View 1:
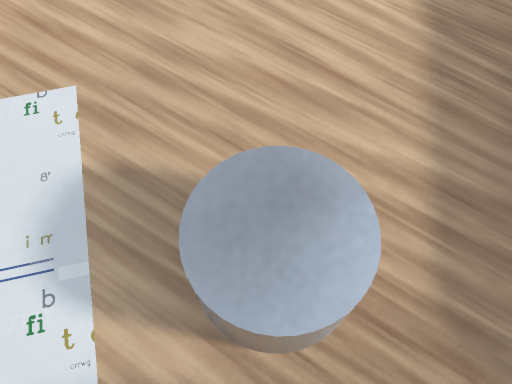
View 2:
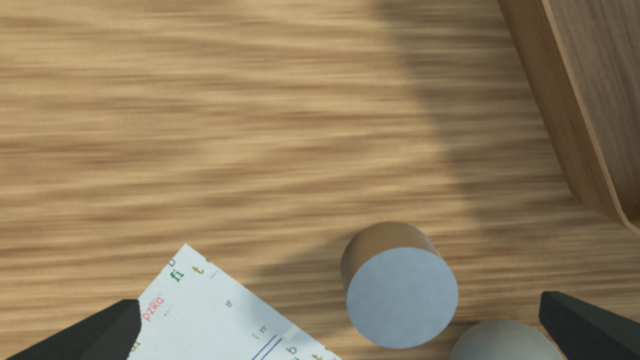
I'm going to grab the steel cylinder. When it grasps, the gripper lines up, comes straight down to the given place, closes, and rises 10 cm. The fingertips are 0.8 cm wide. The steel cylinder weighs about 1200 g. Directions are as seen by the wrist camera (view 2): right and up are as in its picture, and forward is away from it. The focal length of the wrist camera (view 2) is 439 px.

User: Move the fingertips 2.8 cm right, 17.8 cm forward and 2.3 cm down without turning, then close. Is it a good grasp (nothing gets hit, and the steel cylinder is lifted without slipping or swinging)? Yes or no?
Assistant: Yes
